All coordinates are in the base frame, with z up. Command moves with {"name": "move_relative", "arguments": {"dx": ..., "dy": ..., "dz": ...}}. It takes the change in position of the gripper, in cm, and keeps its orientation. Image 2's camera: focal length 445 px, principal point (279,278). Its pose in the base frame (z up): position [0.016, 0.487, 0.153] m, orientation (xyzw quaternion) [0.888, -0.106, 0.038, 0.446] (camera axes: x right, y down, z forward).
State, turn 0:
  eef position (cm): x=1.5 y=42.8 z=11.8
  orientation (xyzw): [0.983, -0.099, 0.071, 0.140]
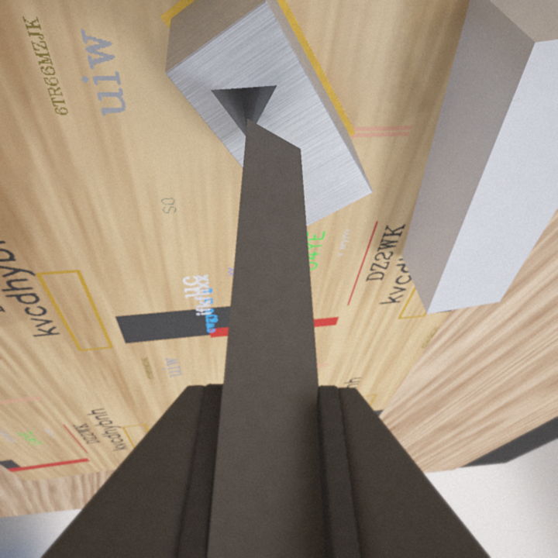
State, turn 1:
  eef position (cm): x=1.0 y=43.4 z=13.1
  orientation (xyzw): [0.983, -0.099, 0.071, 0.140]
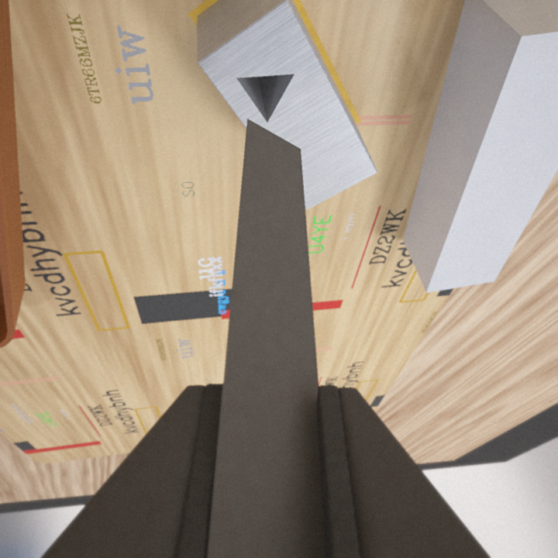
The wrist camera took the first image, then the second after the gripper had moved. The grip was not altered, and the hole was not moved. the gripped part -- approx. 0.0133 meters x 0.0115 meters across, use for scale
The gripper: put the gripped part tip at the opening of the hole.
{"name": "move_relative", "arguments": {"dx": 0.3, "dy": 0.0, "dz": -2.1}}

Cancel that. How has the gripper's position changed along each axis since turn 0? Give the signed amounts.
x=-0.5 y=0.6 z=1.3

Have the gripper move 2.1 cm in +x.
{"name": "move_relative", "arguments": {"dx": 2.1, "dy": 0.0, "dz": 0.0}}
